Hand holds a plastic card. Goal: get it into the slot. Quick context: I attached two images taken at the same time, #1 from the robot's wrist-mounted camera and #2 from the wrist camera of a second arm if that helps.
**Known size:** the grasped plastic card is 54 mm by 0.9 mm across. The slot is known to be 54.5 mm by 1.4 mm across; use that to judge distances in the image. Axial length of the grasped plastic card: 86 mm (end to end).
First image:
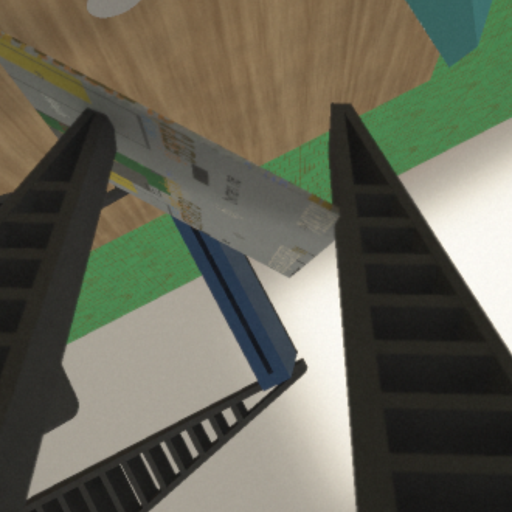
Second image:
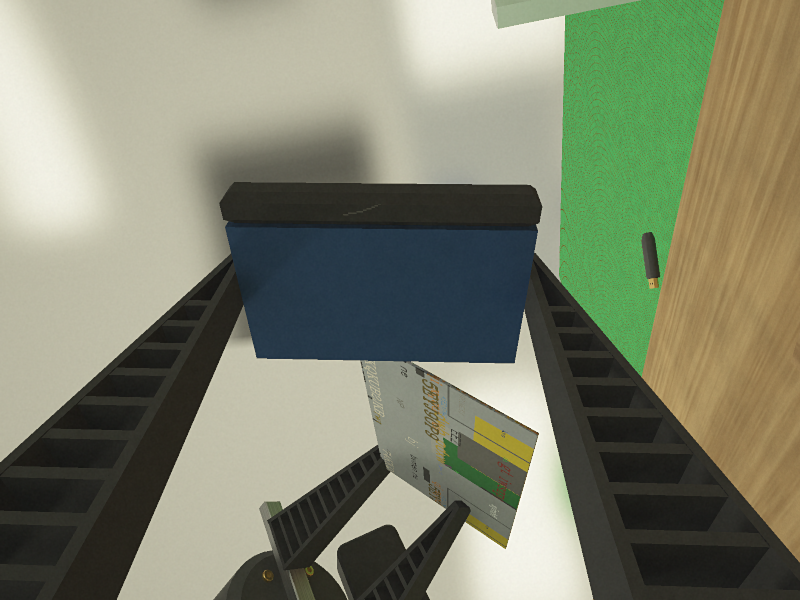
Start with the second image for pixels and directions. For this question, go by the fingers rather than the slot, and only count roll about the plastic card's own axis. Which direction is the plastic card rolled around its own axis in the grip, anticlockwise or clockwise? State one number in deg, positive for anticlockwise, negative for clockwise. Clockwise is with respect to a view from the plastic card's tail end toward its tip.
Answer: -27
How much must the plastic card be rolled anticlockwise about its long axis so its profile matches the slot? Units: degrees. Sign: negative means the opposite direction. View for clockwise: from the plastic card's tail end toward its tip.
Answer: -34
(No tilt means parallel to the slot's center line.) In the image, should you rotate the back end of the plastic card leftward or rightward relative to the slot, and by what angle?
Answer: Leftward, 3°
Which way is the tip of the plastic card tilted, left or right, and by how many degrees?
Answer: Left, 3 degrees
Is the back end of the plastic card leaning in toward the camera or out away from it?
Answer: away
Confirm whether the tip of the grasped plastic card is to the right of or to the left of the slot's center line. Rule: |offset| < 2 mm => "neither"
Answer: Right
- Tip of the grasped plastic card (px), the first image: (184, 220)
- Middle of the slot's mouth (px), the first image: (216, 270)
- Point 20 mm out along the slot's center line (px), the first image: (203, 275)
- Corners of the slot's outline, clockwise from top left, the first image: (162, 174), (167, 171), (271, 368), (266, 371)
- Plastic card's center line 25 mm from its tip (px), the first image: (180, 201)
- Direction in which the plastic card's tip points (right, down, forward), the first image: [-0.02, 0.17, 0.99]
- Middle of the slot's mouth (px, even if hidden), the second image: (385, 350)
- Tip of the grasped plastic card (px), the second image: (438, 378)
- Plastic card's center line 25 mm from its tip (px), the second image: (439, 426)
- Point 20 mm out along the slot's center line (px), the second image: (387, 406)
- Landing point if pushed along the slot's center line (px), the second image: (440, 350)
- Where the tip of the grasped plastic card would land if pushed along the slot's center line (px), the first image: (191, 220)
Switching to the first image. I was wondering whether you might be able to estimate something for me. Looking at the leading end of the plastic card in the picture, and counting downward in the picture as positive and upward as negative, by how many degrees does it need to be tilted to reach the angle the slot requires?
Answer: -8°
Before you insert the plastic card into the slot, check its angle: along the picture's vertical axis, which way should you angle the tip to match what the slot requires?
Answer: Up
